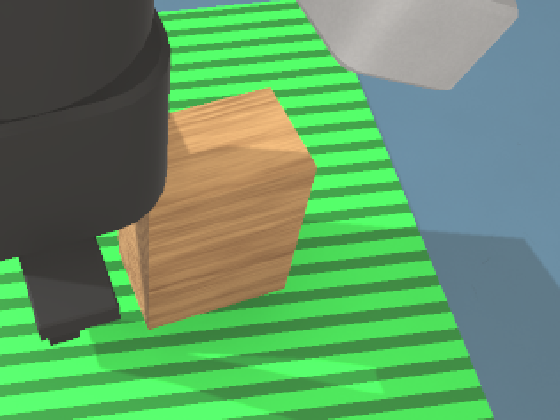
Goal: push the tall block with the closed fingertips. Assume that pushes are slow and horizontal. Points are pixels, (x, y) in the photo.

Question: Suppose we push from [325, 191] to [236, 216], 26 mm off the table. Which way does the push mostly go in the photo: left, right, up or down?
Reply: left

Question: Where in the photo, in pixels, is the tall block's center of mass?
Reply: [206, 214]

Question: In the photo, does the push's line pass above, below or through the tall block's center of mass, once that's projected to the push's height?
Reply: Through it

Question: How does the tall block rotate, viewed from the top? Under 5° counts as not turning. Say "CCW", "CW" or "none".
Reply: none
